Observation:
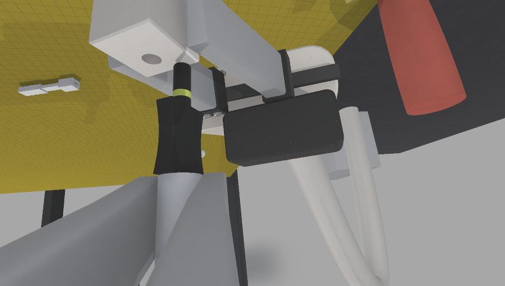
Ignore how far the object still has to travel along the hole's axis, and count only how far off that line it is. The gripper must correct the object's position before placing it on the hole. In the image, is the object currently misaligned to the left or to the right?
To the right

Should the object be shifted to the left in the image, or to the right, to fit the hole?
It should be shifted to the left.
